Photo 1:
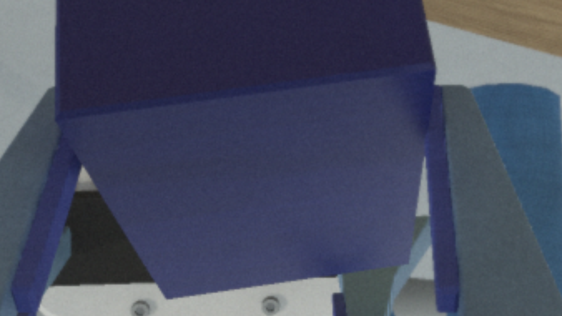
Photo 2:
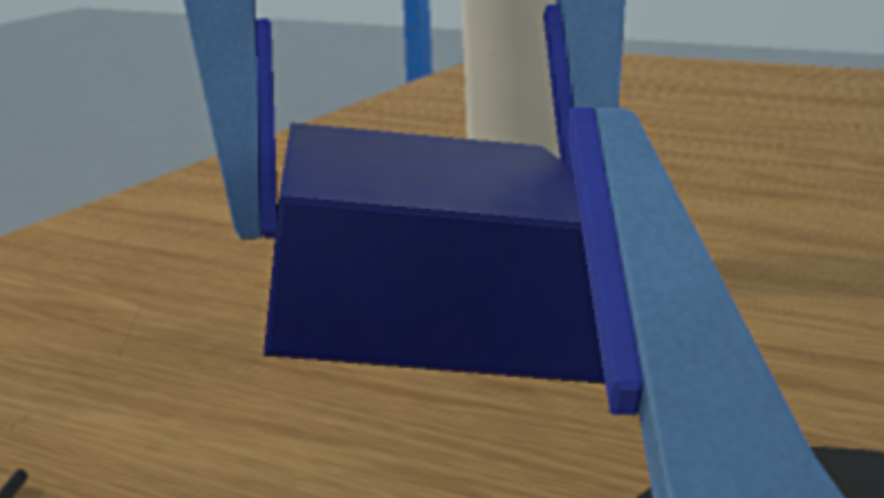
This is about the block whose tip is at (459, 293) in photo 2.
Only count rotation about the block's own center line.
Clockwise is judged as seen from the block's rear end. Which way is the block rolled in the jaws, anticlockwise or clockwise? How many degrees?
Anticlockwise, 8°
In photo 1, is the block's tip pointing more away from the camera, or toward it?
Away
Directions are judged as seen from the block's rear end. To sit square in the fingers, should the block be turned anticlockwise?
No
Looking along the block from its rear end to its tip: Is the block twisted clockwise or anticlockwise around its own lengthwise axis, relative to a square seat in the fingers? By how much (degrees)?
Anticlockwise, 8°
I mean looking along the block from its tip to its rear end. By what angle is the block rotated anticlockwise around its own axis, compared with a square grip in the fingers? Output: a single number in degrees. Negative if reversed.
-8
